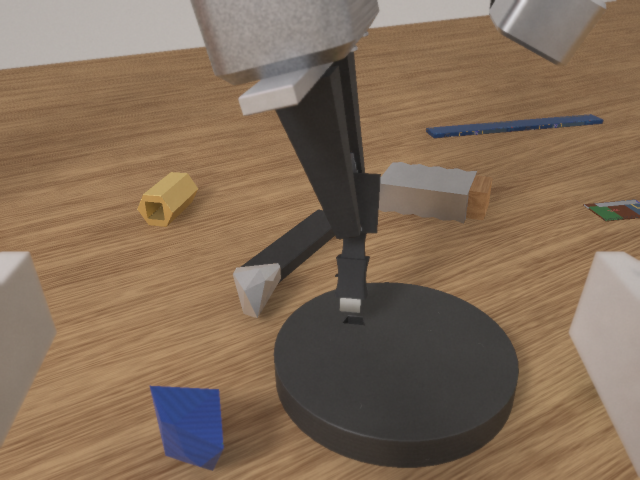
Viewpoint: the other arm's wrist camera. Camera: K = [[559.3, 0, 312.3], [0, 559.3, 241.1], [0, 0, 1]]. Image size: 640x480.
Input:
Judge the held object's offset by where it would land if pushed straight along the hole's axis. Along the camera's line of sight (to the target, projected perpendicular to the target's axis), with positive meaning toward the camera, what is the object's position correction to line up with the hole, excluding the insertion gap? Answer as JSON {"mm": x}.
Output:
{"mm": -5}

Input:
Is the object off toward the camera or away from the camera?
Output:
toward the camera

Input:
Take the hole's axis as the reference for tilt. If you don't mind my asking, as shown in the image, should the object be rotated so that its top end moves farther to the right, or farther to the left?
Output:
Its top end should move 2° farther to the left.

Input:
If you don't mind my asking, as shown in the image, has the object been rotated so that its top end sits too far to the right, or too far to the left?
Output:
Its top end sits 2° too far to the right.

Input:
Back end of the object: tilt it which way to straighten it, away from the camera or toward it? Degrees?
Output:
Toward the camera, 21°

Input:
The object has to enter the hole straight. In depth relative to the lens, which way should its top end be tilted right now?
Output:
Toward the lens

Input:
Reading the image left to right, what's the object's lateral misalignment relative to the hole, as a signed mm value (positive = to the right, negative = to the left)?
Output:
-2 mm

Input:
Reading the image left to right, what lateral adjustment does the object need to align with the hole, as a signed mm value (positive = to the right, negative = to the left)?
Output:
+2 mm
